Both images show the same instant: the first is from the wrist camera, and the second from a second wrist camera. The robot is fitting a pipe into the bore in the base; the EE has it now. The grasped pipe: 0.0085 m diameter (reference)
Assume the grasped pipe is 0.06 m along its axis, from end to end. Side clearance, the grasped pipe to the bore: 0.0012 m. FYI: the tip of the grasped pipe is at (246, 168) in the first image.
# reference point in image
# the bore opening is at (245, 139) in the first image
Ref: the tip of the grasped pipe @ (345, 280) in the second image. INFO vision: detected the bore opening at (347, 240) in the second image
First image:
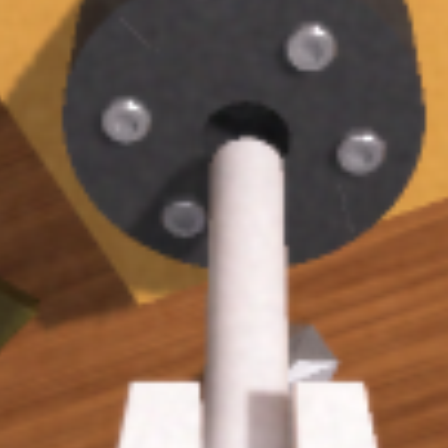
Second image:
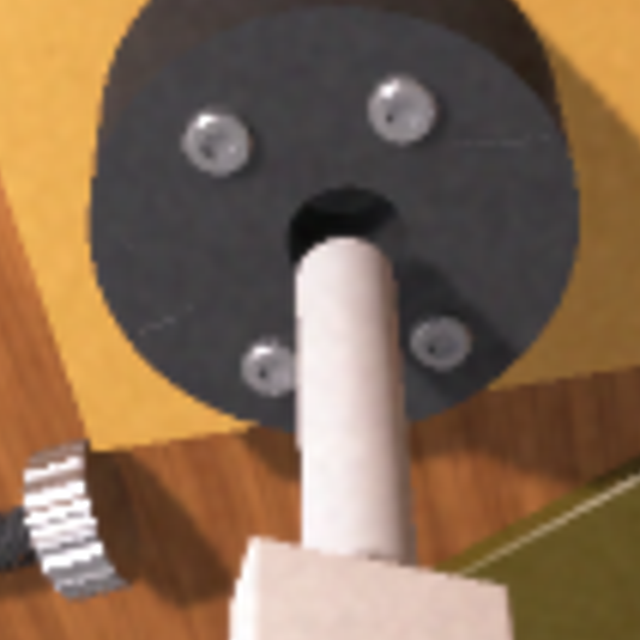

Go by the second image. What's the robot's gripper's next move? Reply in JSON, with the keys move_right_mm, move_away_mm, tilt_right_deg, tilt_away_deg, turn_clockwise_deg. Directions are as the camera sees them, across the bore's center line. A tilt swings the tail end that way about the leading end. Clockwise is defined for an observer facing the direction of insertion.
{"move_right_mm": 0.4, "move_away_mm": 0.3, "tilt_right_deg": 0, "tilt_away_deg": 0, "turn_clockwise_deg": 0}
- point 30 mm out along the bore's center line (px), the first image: (245, 298)
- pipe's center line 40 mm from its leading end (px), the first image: (246, 403)
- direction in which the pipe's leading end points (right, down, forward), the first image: [0.00, -0.72, 0.70]
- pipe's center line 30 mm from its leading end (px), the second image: (357, 506)
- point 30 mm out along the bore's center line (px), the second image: (359, 453)
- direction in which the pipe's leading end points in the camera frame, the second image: [-0.03, -0.70, 0.71]
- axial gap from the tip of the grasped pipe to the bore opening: 6.6 mm
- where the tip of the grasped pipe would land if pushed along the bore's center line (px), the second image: (342, 238)
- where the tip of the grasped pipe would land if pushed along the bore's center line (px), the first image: (246, 137)
